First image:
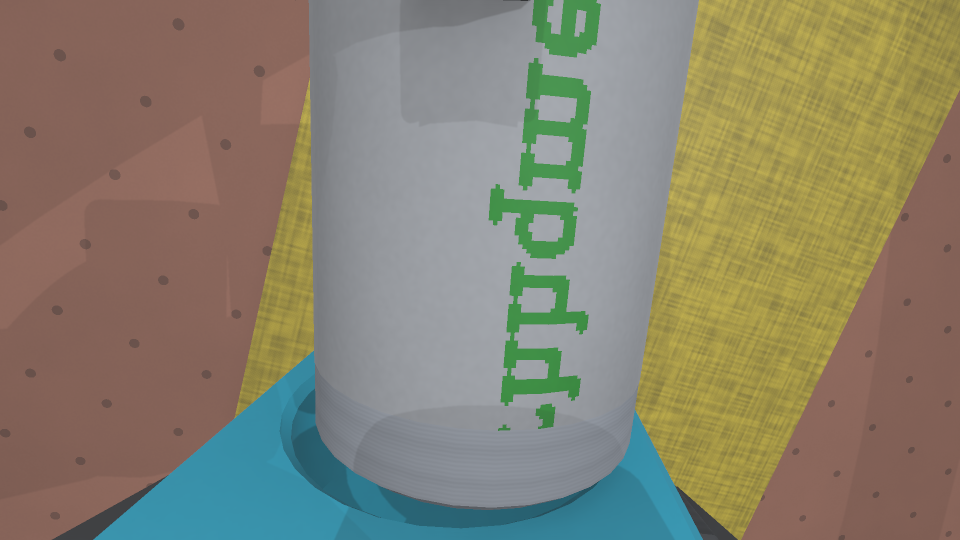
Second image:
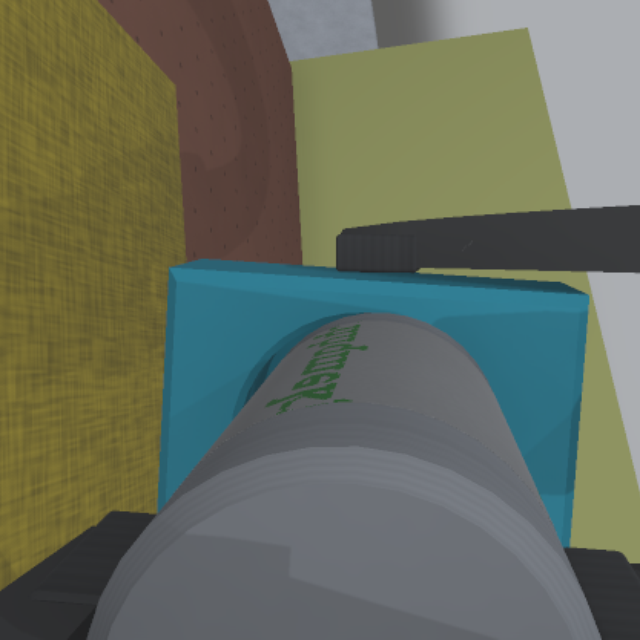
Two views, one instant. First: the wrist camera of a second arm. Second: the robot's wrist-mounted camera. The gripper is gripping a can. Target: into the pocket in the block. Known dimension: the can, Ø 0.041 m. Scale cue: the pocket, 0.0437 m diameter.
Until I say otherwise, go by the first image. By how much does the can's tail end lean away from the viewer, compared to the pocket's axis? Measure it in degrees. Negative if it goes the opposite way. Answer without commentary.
+1

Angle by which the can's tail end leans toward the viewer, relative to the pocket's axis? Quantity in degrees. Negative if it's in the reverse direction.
-1

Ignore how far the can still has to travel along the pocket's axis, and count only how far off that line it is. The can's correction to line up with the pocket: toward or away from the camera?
Away
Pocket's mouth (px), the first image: (452, 401)
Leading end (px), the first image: (472, 411)
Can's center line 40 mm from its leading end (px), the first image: (493, 106)
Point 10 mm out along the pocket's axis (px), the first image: (456, 337)
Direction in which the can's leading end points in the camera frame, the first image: [-0.06, 0.98, 0.21]
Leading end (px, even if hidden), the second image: (379, 428)
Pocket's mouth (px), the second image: (361, 443)
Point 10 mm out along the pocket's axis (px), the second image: (358, 466)
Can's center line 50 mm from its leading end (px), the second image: (356, 601)
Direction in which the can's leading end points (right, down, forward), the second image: [0.04, -0.05, 1.00]
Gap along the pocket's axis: 0.5 mm
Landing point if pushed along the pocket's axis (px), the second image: (379, 427)
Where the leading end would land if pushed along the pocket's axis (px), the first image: (472, 414)
